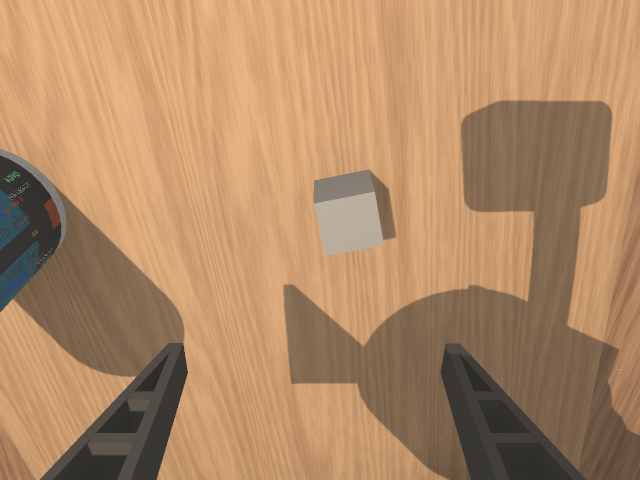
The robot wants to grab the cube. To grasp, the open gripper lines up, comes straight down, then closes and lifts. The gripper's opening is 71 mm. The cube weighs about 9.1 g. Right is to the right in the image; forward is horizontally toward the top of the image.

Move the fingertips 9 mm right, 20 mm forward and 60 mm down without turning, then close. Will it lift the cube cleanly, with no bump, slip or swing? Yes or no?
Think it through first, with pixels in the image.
Open fingertips: (242, 203) and (438, 203)
Their height above the table: 16 mm
Way in: clear.
The fingers overlap it by 6 mm from their tips.
Width at the pads: 23 mm
Once gripped, the pads press on it about 5° from head-on.
Weight: about 9.1 g
Center of mass: (347, 211), 6 mm horizontally from the middle of where it's gripped
The pads can hold that.
Answer: Yes

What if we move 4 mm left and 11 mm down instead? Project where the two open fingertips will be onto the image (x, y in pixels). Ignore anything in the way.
(179, 331) and (419, 332)

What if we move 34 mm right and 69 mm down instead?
(310, 237) and (488, 238)
